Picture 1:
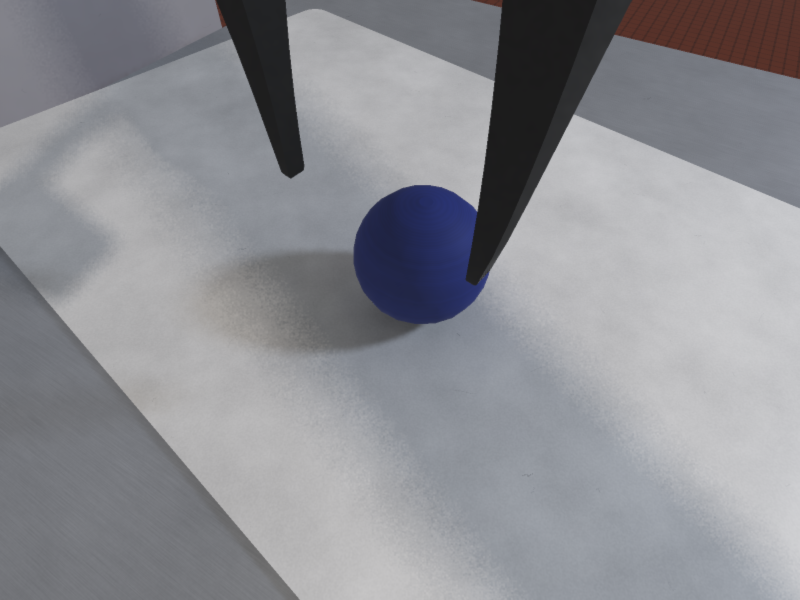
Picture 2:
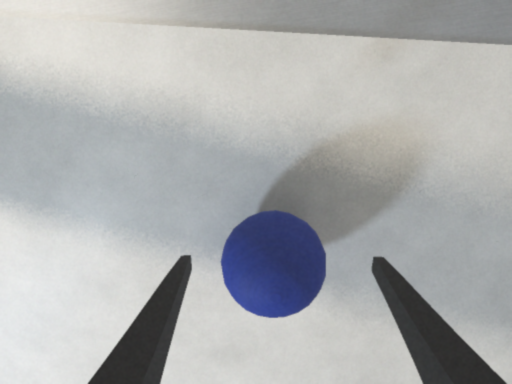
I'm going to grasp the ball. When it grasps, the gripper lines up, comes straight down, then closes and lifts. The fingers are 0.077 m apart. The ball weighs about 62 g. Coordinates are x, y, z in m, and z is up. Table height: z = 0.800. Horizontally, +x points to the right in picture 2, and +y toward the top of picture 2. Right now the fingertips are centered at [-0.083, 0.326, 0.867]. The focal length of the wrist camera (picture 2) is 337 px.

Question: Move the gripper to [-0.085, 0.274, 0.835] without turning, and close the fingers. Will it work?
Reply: No

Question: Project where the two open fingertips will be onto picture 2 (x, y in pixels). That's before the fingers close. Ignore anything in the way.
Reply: [206, 304] and [340, 306]

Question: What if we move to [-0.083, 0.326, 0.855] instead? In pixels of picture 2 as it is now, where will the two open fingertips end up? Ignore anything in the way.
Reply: [196, 246] and [364, 247]

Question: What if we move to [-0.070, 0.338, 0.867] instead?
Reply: [221, 236] and [408, 238]

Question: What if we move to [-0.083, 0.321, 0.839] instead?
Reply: [202, 238] and [353, 239]

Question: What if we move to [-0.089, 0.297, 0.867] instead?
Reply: [183, 314] and [351, 315]

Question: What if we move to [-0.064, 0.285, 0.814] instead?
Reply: [243, 267] and [367, 268]

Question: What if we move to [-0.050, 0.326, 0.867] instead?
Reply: [269, 261] and [450, 263]

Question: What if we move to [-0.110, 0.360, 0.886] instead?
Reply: [94, 211] and [324, 213]
